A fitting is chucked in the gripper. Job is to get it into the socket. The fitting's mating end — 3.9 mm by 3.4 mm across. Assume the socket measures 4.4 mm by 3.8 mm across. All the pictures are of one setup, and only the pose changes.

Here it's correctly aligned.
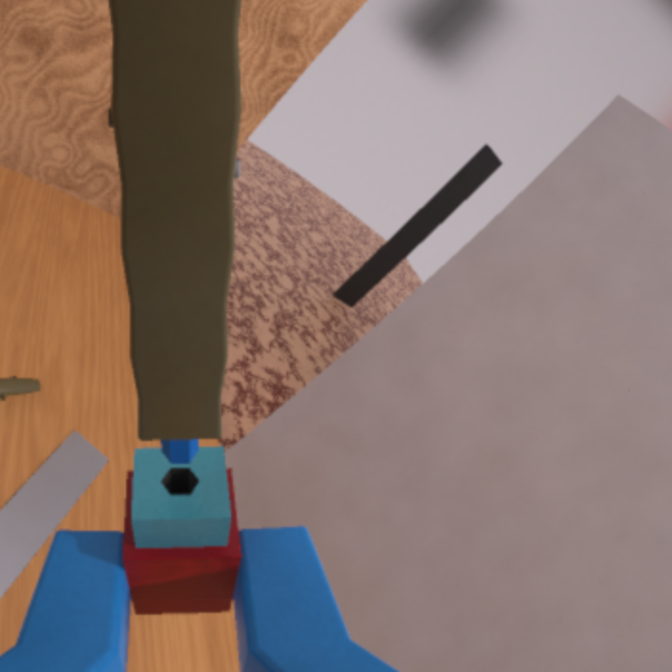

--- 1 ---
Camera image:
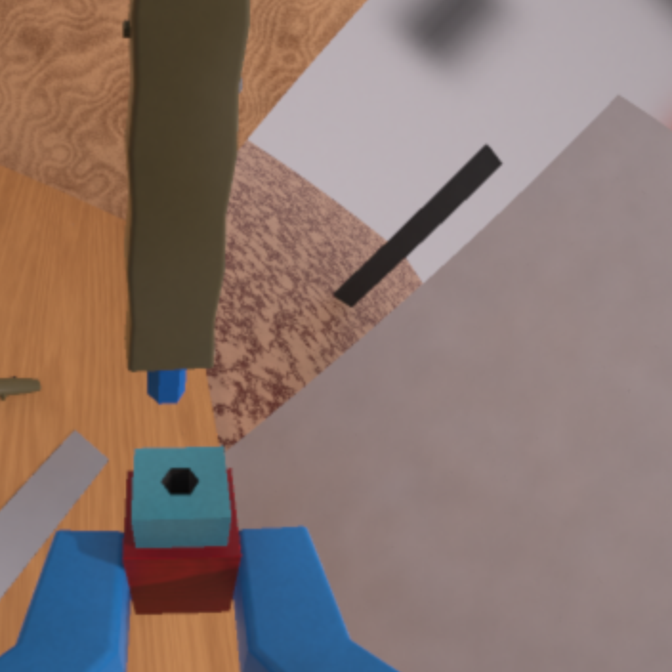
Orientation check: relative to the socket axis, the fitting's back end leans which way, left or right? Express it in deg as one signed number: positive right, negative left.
4
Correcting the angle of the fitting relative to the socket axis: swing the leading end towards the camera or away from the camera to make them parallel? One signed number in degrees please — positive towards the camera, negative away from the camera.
-3
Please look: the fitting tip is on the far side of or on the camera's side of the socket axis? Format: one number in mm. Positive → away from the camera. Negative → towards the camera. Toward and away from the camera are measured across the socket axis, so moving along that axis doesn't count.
3.1

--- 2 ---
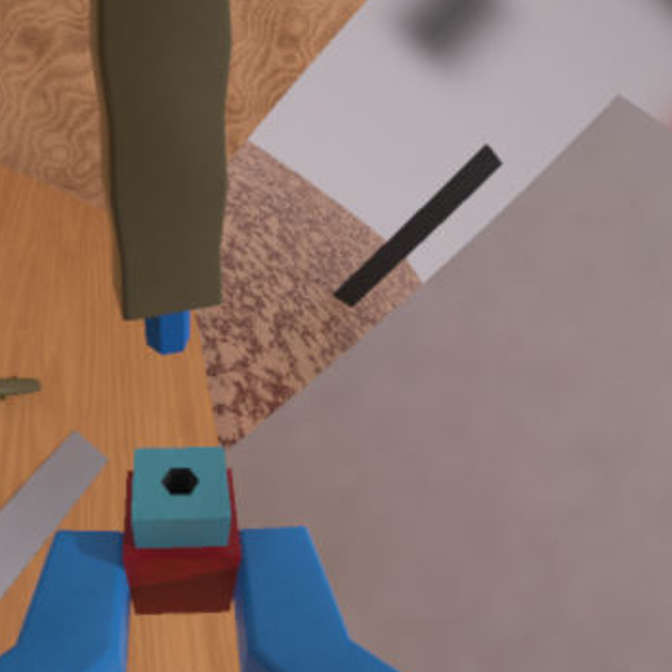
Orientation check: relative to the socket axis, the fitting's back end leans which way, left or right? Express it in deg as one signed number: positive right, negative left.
0
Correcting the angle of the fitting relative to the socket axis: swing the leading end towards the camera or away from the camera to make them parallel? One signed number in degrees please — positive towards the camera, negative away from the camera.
3
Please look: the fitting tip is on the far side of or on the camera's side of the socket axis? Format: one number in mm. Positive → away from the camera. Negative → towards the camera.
0.7

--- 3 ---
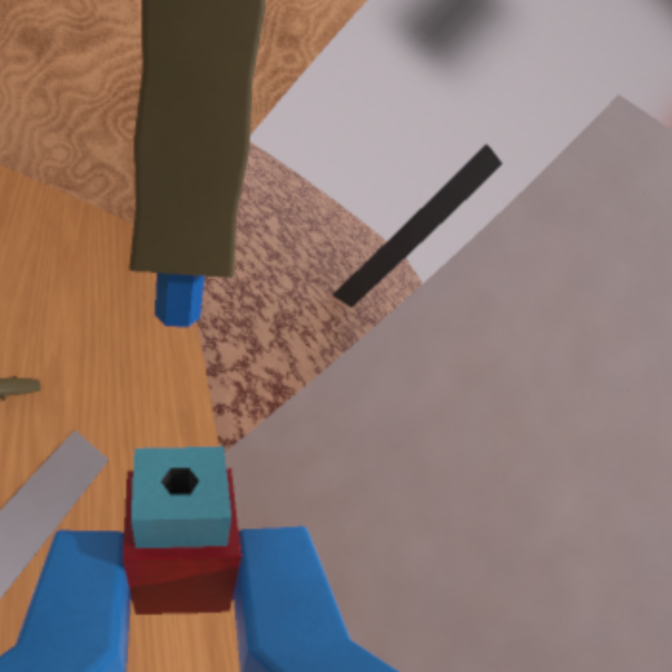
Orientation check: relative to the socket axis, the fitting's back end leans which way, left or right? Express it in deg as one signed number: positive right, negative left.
5
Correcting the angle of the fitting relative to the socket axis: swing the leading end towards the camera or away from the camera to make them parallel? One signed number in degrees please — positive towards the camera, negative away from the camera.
-6
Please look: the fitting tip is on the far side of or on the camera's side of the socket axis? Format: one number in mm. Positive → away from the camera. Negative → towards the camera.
1.1
